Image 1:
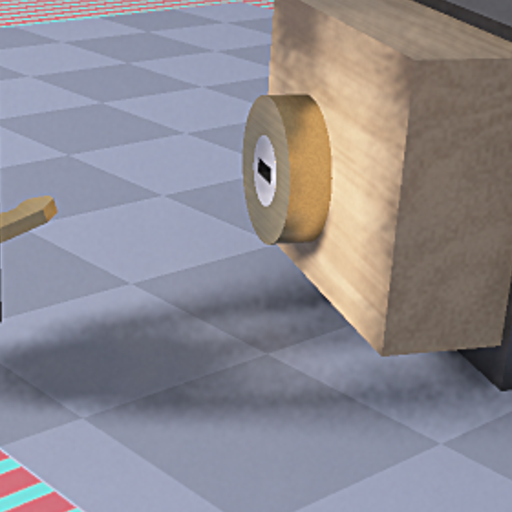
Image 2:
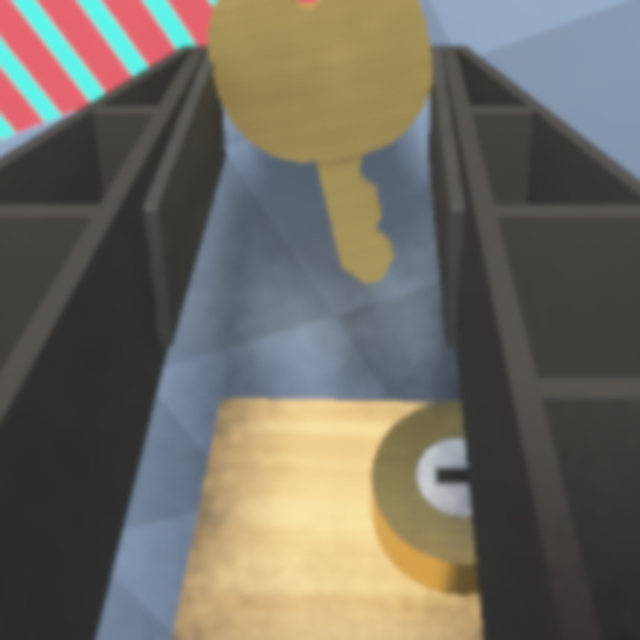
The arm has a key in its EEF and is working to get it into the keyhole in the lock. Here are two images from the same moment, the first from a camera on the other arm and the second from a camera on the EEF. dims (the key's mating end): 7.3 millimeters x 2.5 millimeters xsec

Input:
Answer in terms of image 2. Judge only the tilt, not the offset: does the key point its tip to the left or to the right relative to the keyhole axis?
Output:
right

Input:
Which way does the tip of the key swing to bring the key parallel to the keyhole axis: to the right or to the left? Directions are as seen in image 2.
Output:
left

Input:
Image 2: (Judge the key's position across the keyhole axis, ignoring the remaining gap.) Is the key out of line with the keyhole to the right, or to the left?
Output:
left

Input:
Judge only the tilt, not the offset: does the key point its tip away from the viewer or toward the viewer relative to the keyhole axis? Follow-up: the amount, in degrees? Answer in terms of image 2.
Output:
17° toward

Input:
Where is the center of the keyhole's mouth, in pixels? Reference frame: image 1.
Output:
(264, 170)

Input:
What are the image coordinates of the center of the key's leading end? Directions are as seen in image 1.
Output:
(53, 203)

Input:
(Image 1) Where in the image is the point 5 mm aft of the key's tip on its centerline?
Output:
(26, 215)

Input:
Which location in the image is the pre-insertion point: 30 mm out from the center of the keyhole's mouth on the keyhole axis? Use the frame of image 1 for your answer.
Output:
(109, 178)

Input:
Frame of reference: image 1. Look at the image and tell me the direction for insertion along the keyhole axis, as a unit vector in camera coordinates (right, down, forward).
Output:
[0.96, -0.09, 0.28]

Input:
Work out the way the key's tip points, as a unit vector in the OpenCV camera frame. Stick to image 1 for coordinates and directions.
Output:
[0.84, -0.43, 0.32]

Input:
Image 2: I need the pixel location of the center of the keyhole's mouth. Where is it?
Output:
(459, 476)

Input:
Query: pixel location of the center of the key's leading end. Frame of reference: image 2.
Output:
(373, 277)

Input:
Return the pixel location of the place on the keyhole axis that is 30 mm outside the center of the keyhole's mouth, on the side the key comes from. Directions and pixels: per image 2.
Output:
(468, 342)

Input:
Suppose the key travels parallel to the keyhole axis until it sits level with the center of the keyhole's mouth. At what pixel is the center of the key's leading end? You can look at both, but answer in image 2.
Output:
(375, 475)

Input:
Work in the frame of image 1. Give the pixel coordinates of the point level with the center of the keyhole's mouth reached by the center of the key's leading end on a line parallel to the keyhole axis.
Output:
(288, 191)

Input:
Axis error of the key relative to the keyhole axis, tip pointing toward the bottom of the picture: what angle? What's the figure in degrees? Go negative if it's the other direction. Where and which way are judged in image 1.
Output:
-20

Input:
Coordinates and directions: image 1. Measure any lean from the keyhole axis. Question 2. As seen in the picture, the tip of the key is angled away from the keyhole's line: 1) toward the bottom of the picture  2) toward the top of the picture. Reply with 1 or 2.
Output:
2
